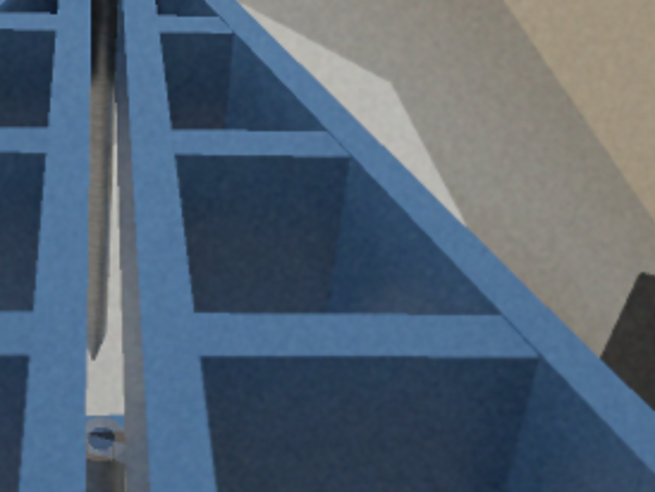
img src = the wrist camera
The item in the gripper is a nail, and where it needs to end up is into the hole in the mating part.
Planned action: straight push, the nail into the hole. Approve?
No. Shift the nail 1 mm right and 2 mm to the near side. Then guide it straight in.
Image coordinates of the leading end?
(93, 359)
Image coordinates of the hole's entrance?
(101, 438)
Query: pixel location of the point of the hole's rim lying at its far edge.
(101, 426)
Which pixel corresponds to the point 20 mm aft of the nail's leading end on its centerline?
(97, 230)
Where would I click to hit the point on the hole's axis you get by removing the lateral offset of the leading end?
(101, 369)
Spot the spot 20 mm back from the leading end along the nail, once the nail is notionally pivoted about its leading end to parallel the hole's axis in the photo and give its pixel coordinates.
(93, 228)
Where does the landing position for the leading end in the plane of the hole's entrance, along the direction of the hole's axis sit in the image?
(93, 427)
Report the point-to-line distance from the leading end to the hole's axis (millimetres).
2
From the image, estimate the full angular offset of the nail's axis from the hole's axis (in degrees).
2
